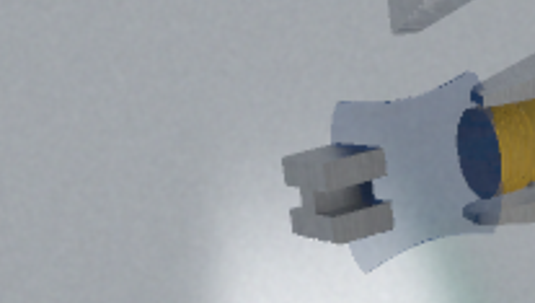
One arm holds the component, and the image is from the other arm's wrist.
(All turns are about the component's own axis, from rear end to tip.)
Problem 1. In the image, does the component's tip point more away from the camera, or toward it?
Toward
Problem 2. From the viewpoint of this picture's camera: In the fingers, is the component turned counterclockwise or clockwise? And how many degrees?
16° counterclockwise
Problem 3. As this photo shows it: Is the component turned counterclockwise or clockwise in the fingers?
Counterclockwise
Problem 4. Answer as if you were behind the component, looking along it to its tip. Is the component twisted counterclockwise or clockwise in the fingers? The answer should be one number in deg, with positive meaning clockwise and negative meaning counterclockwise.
16
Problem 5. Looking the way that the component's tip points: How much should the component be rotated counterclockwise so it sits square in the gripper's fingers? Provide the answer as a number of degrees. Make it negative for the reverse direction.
16
